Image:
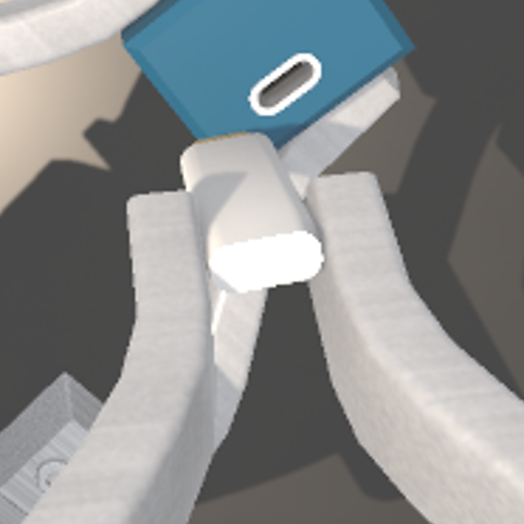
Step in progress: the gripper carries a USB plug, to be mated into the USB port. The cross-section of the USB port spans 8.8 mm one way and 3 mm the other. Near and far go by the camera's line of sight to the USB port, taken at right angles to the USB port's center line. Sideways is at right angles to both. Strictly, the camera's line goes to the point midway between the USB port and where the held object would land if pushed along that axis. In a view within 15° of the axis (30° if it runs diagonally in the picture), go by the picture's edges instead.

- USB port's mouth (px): [285, 84]
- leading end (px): [222, 144]
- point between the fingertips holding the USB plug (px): [250, 225]
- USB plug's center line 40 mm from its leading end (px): [258, 241]
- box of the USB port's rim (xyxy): [257, 60, 313, 108]
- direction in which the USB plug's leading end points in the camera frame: [-0.06, -0.38, 0.92]
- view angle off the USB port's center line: 17.4°
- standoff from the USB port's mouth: 4.1 mm
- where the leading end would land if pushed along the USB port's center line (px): [219, 135]
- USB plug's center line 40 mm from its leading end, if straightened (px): [260, 262]
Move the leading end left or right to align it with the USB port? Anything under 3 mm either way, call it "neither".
right
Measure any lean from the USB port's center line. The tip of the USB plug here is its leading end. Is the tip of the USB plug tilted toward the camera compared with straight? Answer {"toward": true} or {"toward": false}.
{"toward": false}
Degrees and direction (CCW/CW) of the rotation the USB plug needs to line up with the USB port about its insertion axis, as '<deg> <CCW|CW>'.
27.3 CCW
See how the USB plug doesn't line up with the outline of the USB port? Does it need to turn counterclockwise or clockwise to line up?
counterclockwise
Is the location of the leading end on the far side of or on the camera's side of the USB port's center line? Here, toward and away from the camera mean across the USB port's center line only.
far side
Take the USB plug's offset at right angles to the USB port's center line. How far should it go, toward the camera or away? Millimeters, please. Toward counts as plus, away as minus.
+2.6 mm
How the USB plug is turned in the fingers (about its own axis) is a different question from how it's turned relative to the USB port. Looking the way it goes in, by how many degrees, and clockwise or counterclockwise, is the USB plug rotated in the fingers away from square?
It's rotated 5.4° counterclockwise away from square.
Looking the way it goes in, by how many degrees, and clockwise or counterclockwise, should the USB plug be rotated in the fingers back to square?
It should be rotated 5.4° clockwise back to square.
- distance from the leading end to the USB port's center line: 11.3 mm
